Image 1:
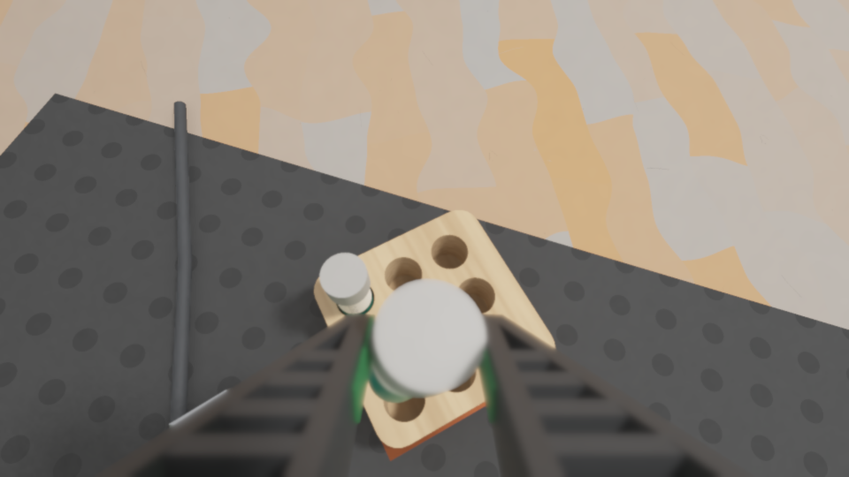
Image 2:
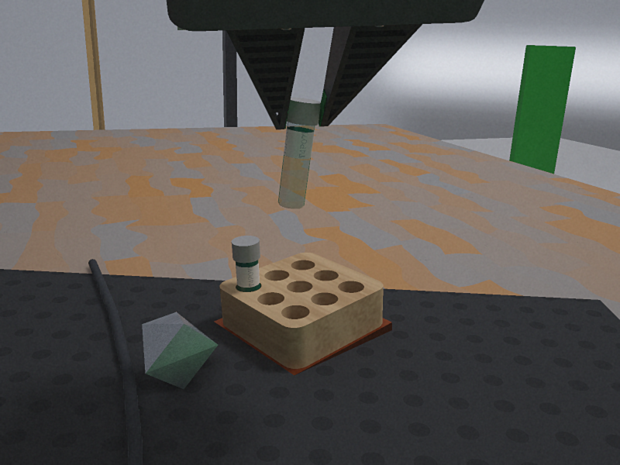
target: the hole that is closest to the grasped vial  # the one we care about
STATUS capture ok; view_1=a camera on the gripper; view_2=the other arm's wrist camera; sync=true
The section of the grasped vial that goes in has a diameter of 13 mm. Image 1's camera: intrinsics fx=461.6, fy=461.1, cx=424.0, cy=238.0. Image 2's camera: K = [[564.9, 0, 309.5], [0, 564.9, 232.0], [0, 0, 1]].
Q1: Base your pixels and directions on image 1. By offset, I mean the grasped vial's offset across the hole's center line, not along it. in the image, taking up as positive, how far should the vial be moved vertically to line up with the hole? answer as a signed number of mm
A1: -1 mm
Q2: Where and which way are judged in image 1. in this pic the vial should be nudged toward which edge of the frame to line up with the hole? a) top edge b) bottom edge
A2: b
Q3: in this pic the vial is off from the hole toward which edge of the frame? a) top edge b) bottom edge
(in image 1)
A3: a
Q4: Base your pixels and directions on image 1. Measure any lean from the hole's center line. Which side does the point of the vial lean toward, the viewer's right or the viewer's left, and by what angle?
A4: The viewer's left, 9.0°
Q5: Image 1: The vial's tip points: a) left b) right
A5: a
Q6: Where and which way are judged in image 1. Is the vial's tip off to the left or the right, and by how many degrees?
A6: The left, 9.0°
